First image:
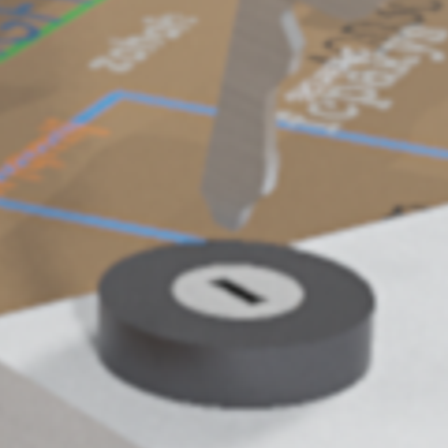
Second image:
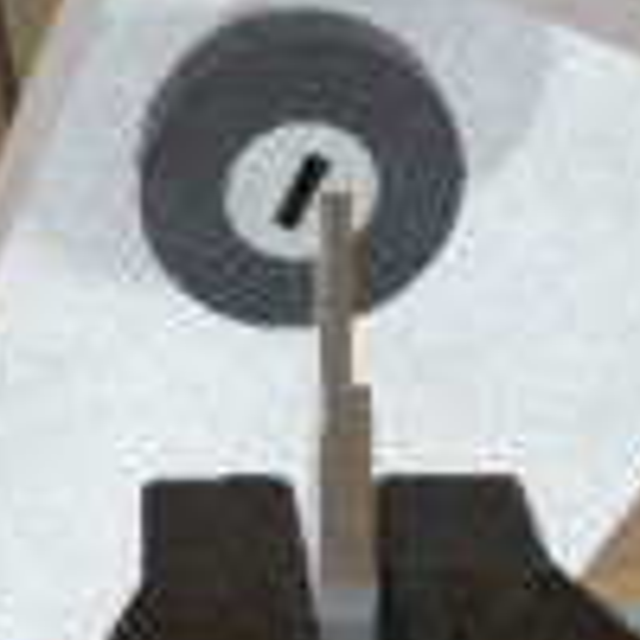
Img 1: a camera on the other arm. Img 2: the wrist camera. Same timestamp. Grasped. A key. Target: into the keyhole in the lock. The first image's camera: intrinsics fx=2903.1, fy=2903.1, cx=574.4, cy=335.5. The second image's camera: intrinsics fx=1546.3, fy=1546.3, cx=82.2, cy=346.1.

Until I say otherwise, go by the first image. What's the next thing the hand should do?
Tilt the key's back end 7.8° left and 12.2° away from the camera, pivoting on its tip. Turn it 22.1° clockwise, as seen from its back end. Shift the key 1.1 mm right and 2.7 mm towards the camera. Then slide it straight in.
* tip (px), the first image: (230, 224)
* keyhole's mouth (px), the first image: (237, 291)
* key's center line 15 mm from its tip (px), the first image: (255, 103)
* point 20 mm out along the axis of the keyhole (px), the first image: (246, 110)
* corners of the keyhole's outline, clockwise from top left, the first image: (205, 281), (225, 276), (270, 301), (250, 306)
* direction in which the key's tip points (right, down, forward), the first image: [-0.24, 0.79, 0.56]
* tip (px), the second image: (333, 202)
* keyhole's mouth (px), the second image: (301, 192)
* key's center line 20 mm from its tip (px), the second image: (332, 373)
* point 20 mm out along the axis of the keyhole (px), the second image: (330, 309)
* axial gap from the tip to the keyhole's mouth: 6.5 mm
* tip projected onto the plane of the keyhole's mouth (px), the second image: (323, 168)
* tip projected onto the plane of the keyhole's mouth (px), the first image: (227, 281)
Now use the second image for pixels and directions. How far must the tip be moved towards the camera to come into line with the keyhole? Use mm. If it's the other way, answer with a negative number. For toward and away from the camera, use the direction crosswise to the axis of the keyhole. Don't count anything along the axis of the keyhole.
-1.7
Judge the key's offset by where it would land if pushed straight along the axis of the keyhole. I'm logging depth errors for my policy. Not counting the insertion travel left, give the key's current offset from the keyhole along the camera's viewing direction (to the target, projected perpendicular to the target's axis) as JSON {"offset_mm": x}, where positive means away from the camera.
{"offset_mm": -1.7}
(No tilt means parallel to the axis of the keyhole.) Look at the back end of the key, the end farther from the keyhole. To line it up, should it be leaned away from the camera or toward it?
Toward it
